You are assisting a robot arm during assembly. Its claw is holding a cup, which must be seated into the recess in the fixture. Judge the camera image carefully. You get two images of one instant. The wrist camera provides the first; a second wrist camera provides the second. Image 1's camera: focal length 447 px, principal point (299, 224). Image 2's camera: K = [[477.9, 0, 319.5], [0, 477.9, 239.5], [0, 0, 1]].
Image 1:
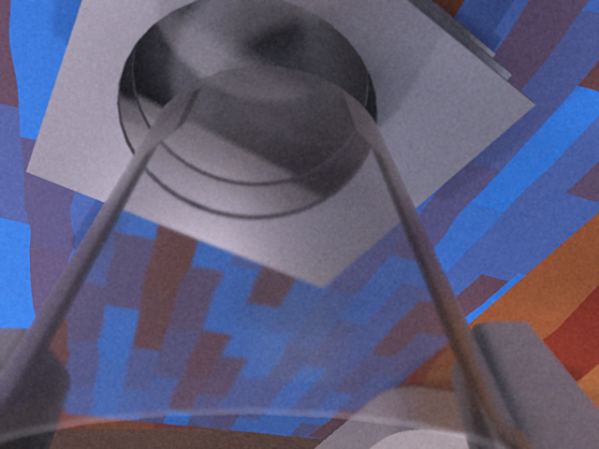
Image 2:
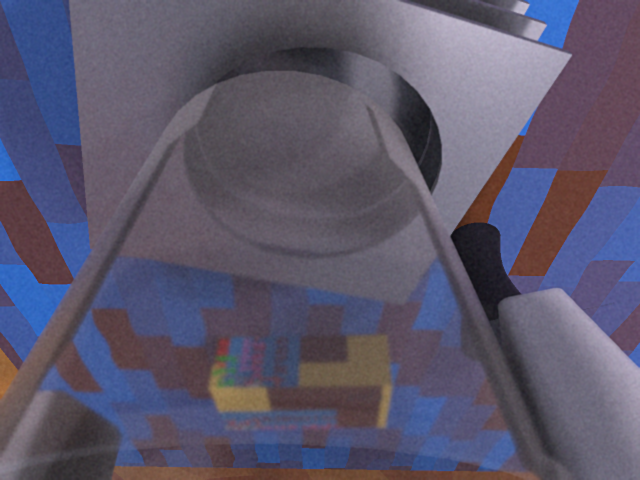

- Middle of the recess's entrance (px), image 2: (313, 172)
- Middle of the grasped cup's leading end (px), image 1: (267, 179)
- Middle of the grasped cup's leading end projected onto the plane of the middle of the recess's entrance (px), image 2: (288, 158)
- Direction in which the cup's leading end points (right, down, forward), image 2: [-0.02, -0.71, 0.70]
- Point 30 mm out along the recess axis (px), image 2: (311, 271)
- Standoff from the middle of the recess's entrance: 11.5 mm
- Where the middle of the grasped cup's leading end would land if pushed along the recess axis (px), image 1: (268, 148)
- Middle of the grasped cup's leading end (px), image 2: (286, 191)
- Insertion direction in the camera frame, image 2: [0.00, -0.71, 0.70]

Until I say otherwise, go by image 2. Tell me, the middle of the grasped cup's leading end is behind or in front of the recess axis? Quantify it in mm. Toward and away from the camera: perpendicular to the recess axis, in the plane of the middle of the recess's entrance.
3.5 mm in front

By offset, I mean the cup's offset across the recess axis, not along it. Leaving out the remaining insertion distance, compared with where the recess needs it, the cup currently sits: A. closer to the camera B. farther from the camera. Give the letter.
A

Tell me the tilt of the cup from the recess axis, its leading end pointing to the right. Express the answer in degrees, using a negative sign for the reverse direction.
-1
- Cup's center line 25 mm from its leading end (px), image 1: (263, 266)
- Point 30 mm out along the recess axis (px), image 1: (244, 221)

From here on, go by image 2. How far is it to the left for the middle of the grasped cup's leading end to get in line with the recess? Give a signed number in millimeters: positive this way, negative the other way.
-5.6
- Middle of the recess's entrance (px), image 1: (250, 129)
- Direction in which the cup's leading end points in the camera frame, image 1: [-0.02, -0.71, 0.70]
